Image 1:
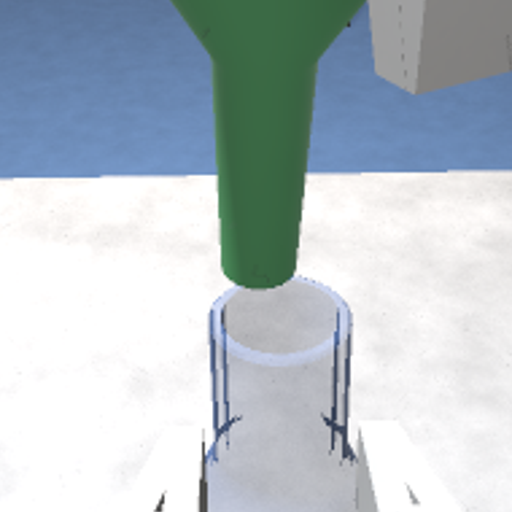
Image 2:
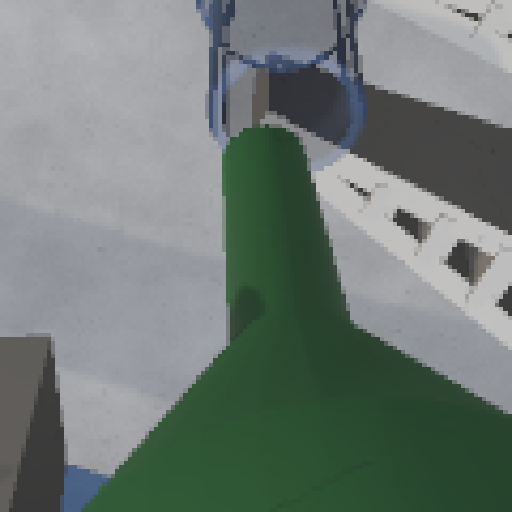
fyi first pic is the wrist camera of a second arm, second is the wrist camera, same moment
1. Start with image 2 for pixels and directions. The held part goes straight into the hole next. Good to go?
Not yet. Tilt the held part's tail end 5° to the left, pivoting on its tip. Move the held part 2.4 mm to the right and 1.3 mm nearer to the camera. Then slide it straight in.
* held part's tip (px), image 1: (258, 264)
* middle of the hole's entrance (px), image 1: (280, 314)
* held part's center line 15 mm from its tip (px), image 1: (262, 146)
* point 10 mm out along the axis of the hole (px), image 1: (280, 237)
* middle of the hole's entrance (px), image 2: (286, 114)
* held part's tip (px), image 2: (264, 160)
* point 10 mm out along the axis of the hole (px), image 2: (289, 176)
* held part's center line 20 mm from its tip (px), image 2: (286, 307)
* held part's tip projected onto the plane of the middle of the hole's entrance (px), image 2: (263, 125)
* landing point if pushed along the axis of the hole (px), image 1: (259, 306)
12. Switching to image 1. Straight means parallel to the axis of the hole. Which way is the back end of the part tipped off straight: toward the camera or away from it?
The back end is tipped toward the camera.
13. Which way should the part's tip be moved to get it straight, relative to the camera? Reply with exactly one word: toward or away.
toward
